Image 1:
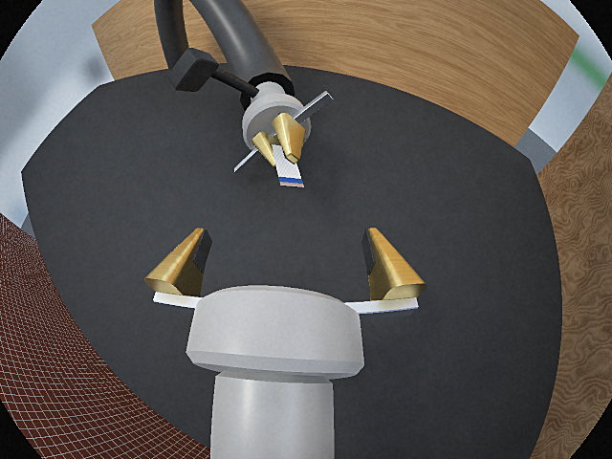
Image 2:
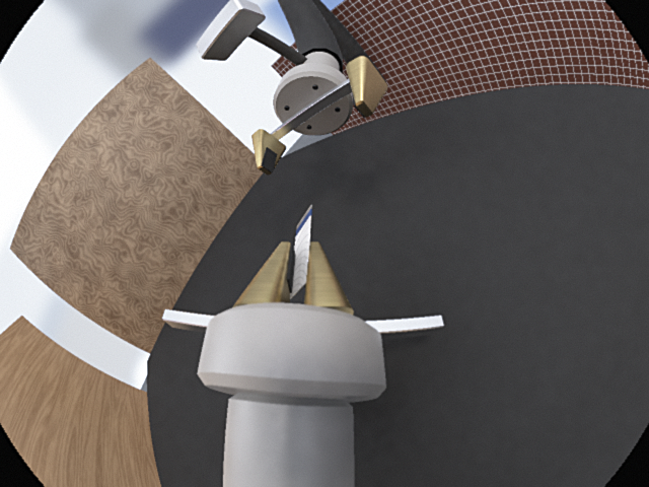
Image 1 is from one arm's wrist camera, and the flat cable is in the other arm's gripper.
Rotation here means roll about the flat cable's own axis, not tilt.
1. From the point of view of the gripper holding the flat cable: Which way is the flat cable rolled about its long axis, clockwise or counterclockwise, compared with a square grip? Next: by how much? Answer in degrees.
Clockwise, 30°

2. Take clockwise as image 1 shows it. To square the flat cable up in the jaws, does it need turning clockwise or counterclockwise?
Clockwise

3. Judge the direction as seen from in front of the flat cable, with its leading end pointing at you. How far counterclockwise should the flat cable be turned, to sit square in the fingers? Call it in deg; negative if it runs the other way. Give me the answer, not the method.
-30

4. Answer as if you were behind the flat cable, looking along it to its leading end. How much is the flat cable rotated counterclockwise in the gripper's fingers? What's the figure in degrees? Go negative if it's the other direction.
-30

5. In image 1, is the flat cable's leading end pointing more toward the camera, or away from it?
Toward
